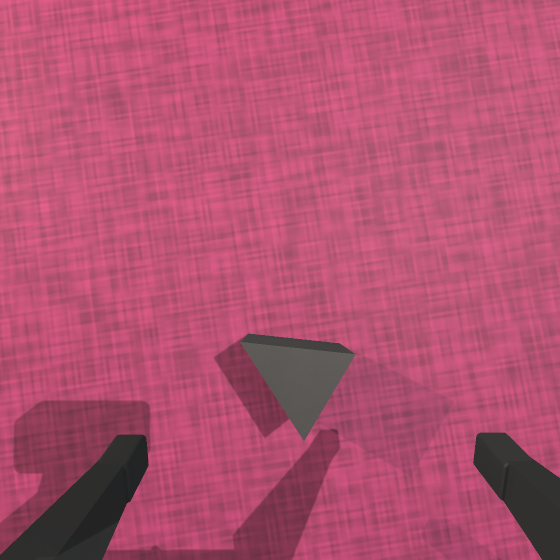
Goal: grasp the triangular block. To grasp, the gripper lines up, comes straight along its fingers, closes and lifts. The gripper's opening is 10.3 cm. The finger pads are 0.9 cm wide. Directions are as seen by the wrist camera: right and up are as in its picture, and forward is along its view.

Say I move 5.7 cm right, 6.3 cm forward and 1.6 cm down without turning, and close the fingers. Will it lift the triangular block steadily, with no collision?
No

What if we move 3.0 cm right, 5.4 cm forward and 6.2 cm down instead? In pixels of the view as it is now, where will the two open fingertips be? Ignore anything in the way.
[254, 527] and [474, 526]

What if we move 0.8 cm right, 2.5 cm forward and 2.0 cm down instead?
[194, 471] and [459, 469]

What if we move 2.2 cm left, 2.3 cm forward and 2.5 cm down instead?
[113, 486] and [383, 484]

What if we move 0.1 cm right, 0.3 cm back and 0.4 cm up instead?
[148, 443] and [484, 441]

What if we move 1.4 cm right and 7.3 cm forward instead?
[226, 383] and [424, 382]

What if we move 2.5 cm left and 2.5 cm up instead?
[69, 372] and [395, 370]

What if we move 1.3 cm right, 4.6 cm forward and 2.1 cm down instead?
[216, 448] and [447, 447]
